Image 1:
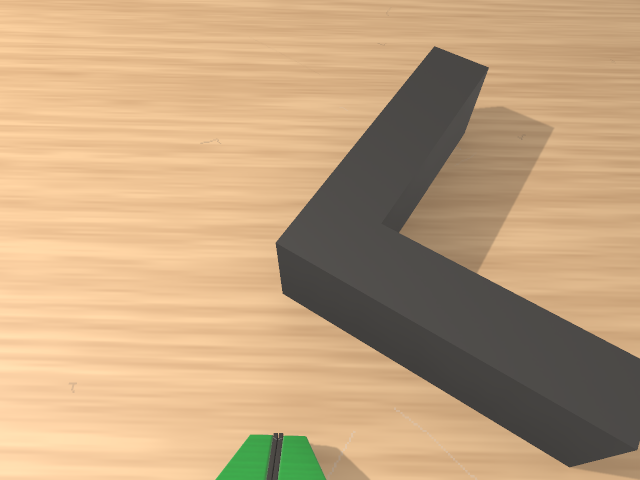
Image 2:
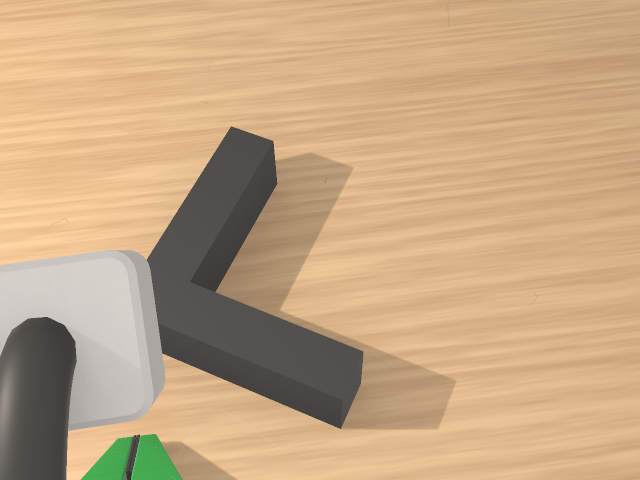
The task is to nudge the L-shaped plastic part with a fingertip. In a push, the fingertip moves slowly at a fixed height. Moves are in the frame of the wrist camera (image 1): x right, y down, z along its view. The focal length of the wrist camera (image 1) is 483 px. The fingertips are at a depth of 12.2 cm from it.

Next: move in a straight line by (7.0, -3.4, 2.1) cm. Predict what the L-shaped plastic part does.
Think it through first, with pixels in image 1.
The push goes from (278, 445) to (519, 301).
In image 1, it goes mostly right.
The center of mass is at (421, 241). Projected to the push's height, it's at (415, 258).
The push's line passes below the center of mass.
Pushing right, below the center of mass, turns it counterclockwise.
Answer: It slides, and turns counterclockwise by about 35° (seen from above).
